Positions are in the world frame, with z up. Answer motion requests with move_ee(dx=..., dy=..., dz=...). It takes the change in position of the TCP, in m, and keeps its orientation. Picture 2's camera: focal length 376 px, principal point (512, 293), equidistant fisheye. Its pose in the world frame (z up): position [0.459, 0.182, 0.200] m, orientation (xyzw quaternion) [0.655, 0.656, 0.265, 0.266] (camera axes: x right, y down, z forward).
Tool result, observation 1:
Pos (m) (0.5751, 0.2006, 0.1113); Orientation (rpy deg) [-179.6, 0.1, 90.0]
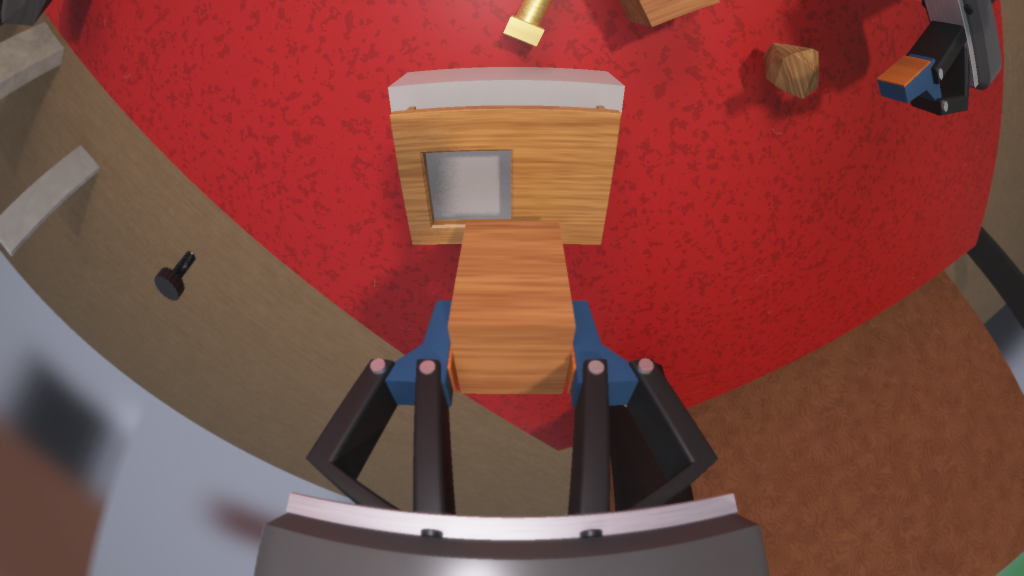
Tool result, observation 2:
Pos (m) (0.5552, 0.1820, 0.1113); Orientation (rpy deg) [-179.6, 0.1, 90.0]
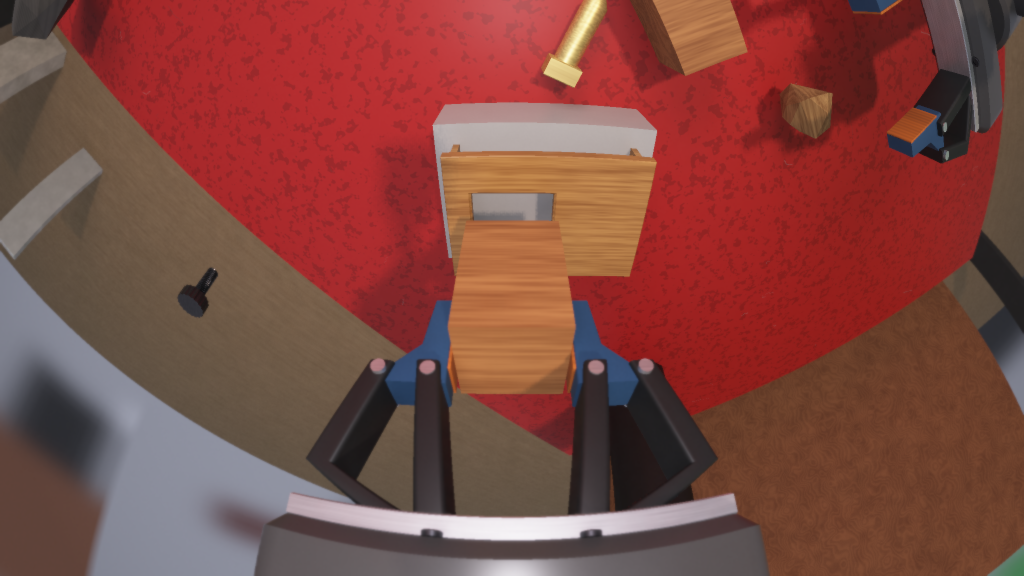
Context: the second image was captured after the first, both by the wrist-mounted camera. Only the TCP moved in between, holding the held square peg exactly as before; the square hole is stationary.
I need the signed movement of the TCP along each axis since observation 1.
(-0.0199, -0.0186, 0.0000)
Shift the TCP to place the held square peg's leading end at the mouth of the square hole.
move_ee(dx=0.0001, dy=0.0000, dz=-0.0204)
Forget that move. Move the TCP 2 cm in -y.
move_ee(dx=0.0000, dy=-0.0200, dz=0.0000)
